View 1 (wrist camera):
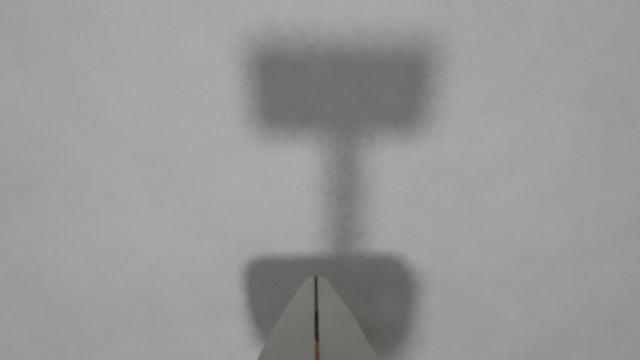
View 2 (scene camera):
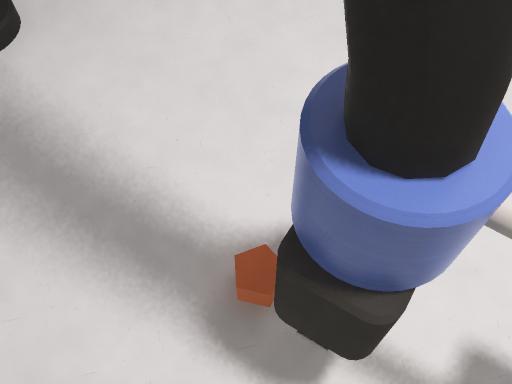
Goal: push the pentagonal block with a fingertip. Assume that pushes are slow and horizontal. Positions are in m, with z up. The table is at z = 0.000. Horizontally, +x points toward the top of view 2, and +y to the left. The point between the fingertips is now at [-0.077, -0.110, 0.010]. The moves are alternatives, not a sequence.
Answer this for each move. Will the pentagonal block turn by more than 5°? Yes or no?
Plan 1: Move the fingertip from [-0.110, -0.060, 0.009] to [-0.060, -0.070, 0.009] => Yes
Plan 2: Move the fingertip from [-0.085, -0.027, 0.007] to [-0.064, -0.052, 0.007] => No
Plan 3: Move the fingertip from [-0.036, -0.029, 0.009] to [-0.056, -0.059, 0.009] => No
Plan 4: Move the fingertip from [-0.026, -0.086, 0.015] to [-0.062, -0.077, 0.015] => Yes
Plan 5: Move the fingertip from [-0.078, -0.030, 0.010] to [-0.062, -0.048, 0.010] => No
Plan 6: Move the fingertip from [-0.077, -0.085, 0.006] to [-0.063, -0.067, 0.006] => No
